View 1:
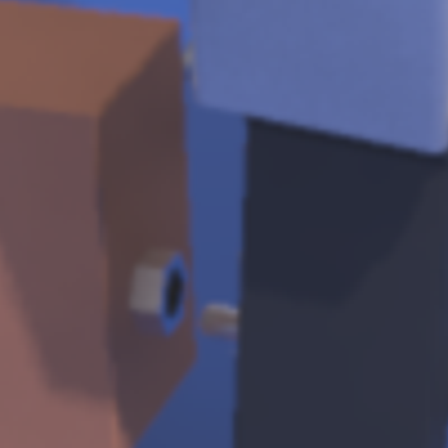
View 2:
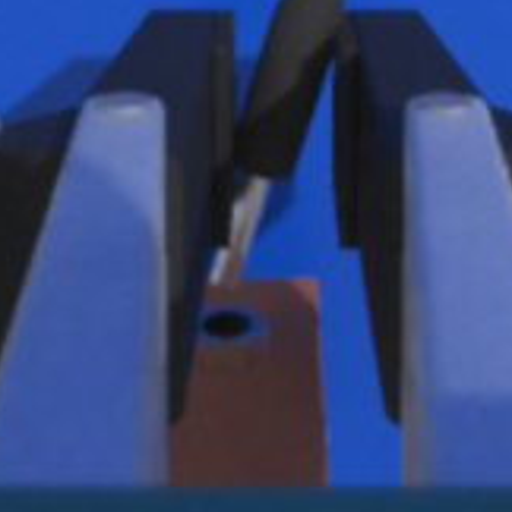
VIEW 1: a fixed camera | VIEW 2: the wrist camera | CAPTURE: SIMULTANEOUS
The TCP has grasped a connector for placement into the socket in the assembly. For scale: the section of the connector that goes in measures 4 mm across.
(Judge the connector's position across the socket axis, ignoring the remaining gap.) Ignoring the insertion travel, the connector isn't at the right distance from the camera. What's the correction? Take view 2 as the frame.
Bring it closer to the camera.

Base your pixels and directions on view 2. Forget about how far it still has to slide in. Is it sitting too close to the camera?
No

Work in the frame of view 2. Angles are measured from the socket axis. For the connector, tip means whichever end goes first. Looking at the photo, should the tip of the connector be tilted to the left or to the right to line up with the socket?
To the right.

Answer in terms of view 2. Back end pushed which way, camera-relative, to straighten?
Away from the camera.

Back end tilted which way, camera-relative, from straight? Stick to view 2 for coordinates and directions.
Toward the camera.

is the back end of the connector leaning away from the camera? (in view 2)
no
